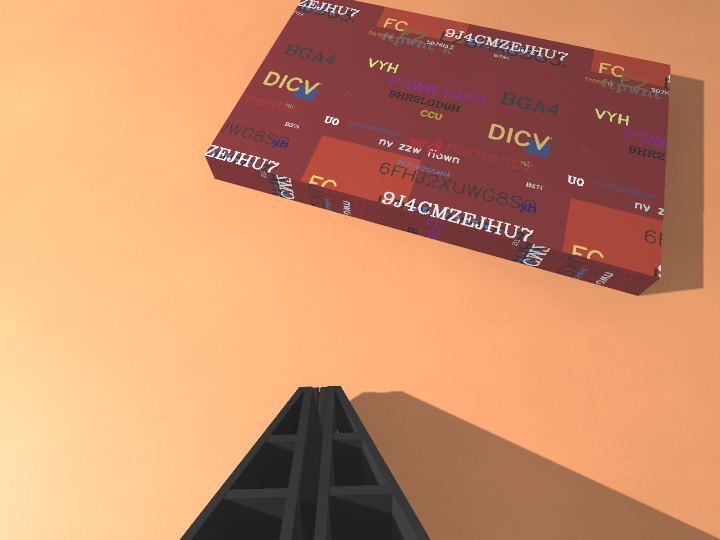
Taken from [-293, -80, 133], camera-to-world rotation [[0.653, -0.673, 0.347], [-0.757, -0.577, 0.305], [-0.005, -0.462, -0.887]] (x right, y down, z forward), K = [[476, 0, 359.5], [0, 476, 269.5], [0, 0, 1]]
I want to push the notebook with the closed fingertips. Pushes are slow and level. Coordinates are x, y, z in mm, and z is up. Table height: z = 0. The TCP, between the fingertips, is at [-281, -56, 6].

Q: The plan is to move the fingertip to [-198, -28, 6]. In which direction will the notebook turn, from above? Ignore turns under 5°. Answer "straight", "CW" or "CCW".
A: straight

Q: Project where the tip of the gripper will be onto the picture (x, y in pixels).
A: [428, 164]

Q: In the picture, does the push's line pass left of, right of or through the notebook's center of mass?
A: Through it
